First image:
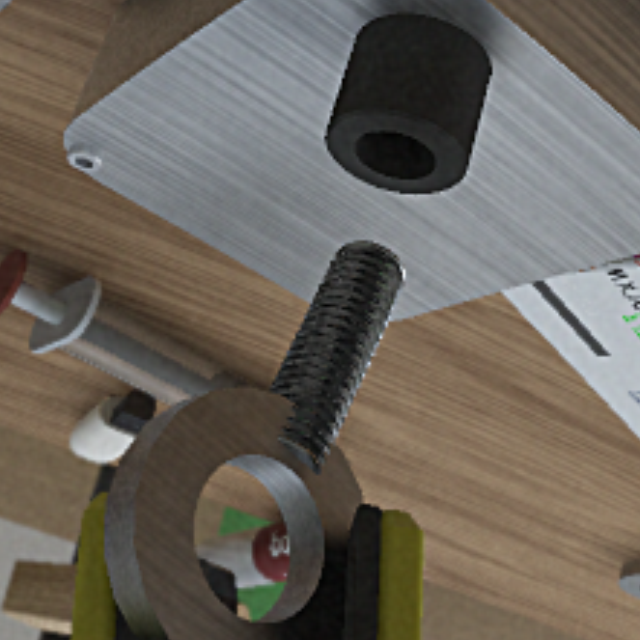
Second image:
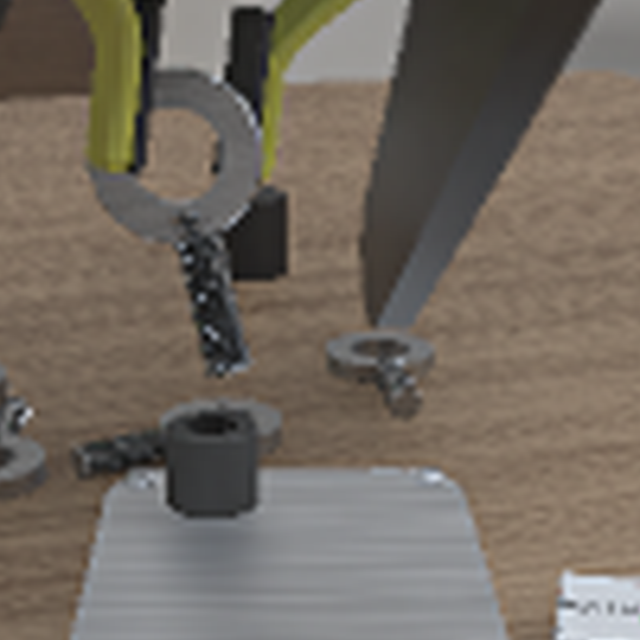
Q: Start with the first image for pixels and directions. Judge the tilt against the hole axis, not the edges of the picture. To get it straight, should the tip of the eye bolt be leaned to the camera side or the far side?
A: Lean it 12° to the camera side.
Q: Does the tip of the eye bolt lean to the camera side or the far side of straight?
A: It leans to the far side, by 12°.
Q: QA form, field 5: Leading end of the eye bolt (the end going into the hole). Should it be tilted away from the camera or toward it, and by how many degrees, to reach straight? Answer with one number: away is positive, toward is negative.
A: -12°
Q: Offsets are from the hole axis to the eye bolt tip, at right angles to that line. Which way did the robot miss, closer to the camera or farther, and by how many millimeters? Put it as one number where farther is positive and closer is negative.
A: +5 mm
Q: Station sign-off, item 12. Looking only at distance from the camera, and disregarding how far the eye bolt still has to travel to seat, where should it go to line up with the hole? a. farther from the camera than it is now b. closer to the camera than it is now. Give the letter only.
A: b
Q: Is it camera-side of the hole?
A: No.
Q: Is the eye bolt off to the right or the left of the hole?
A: It's off to the right.
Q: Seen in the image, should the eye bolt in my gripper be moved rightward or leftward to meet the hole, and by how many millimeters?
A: Leftward, 1 mm
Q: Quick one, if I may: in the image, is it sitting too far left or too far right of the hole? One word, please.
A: right
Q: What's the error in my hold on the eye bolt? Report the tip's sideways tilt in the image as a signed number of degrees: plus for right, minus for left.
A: 7°
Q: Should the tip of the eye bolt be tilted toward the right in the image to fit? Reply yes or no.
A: no
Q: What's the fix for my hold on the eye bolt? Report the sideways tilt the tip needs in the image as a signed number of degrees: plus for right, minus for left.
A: -7°
